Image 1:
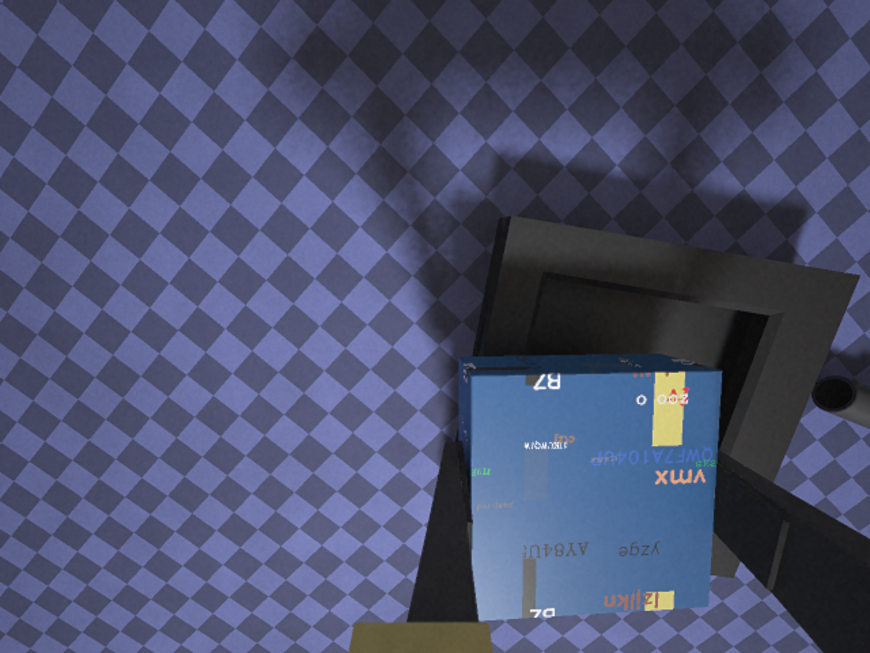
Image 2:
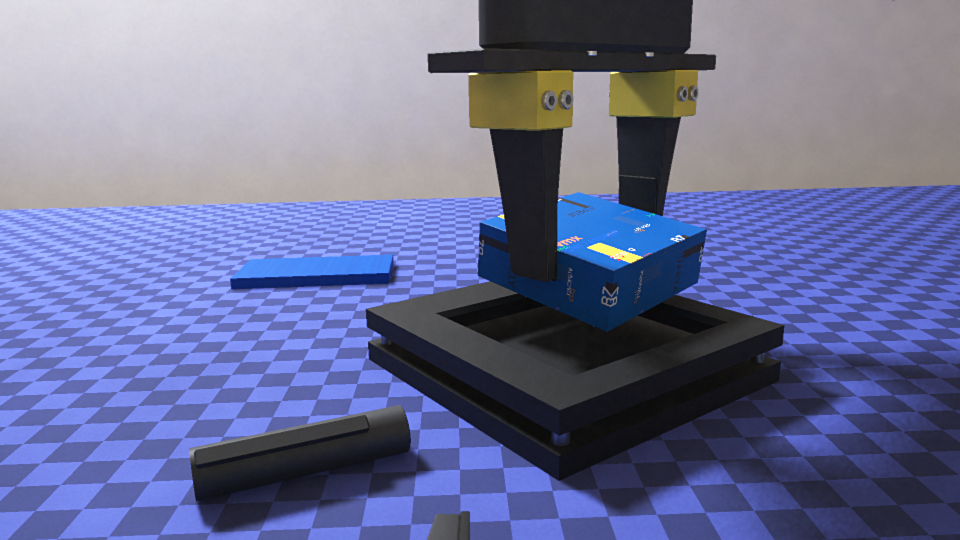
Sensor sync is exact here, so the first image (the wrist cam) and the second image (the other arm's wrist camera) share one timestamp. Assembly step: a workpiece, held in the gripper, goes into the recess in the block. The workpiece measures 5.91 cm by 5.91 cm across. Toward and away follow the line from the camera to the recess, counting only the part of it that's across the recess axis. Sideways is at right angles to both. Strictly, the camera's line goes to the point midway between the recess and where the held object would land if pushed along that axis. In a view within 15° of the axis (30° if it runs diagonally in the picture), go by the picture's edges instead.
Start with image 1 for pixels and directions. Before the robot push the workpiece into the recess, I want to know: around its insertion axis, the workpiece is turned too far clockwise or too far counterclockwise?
Too far counterclockwise

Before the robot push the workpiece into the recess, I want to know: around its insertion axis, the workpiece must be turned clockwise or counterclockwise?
Clockwise
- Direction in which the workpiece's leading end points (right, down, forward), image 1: [-0.06, -0.08, 0.99]
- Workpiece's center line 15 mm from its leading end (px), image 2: (591, 242)
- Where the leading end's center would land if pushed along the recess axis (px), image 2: (587, 295)
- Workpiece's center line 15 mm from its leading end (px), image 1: (582, 481)
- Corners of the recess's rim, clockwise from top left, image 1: (548, 279), (775, 316), (701, 514), (500, 485)

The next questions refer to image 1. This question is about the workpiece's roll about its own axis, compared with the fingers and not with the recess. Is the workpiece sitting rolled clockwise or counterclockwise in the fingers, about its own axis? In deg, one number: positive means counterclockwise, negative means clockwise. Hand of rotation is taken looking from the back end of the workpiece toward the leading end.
0
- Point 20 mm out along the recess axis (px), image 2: (578, 261)

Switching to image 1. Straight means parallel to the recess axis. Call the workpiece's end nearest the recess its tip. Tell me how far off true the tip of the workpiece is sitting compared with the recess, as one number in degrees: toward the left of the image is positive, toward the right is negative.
8°
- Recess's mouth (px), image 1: (630, 405)
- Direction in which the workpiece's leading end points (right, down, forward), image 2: [-0.04, 0.92, 0.39]
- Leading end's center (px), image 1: (558, 454)

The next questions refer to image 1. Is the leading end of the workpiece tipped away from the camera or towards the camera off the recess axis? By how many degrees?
4° away

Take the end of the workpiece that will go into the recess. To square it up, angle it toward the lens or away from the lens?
Toward the lens
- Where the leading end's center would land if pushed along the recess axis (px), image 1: (551, 442)
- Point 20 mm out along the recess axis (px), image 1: (672, 442)
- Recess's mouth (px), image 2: (577, 317)
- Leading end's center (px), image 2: (588, 279)
